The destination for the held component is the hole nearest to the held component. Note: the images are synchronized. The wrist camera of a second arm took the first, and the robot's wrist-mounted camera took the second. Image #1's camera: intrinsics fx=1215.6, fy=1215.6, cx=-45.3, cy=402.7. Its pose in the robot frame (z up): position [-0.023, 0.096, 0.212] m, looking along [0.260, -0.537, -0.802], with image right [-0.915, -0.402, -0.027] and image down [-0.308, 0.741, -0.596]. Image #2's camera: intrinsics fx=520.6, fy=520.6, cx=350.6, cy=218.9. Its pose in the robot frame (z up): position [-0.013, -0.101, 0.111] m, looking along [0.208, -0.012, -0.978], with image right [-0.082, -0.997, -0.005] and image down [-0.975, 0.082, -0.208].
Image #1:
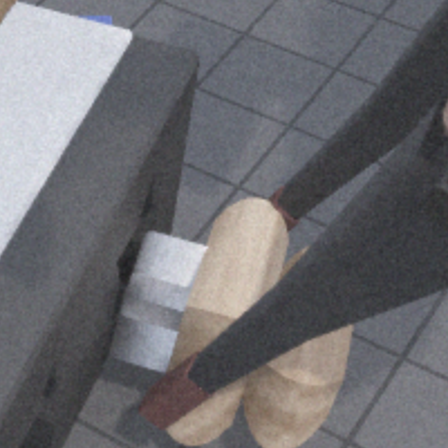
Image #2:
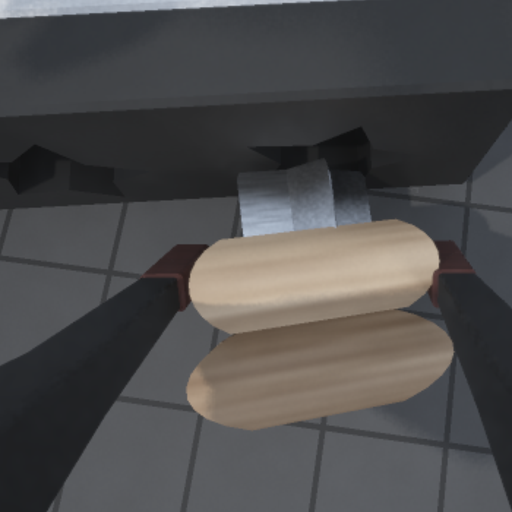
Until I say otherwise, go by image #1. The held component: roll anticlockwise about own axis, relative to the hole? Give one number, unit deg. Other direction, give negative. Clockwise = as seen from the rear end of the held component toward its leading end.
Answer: -11
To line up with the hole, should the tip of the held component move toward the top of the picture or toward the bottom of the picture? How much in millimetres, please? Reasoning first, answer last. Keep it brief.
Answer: Leading end at (128, 292), hole at (136, 250)
Gap along the axis ≈ 1.6 mm
Pushed straight in, it lands at (122, 290)
Its miss has a component of 42.5 px toward the bottom of the picture
Scale that way ≈ 4.36 px/mm
Offset = 42.5 / 4.36 = 9.7 mm
Answer: up, 9.7 mm
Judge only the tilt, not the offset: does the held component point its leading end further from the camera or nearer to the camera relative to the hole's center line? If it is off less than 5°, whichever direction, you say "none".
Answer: nearer
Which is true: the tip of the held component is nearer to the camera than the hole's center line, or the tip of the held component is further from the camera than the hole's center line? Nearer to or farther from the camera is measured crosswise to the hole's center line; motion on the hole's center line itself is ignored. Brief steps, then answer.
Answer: Image #1: leading end at (128, 292), hole at (136, 250)
Image #2: leading end at (295, 177), hole at (331, 161)
Let g be the gap along the axis, d the offset away from image #1's camera, and s the offset downward in image #1
s ≈ 9.7 mm
In image #1 it looks 1.2 mm out along the axis: 0.98 g + 0.18 d = 1.2
In image #2 it looks -8.2 mm across the axis (right is positive): 0.69 d - 0.72 s = -8.2
Solving: g = 1.5 mm, d = -1.8 mm
Answer: nearer
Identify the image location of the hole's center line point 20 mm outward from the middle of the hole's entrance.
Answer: (219, 276)
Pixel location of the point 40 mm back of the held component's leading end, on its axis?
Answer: (299, 342)
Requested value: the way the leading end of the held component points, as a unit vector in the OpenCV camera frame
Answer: [-0.94, -0.30, 0.17]
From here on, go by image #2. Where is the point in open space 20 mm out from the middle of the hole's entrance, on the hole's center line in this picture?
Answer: (336, 254)
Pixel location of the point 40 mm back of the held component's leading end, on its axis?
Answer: (319, 361)
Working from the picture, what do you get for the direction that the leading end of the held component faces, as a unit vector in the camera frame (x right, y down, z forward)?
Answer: [-0.14, -0.98, 0.14]
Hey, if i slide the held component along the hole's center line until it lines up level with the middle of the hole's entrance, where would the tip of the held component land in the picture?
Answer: (295, 171)
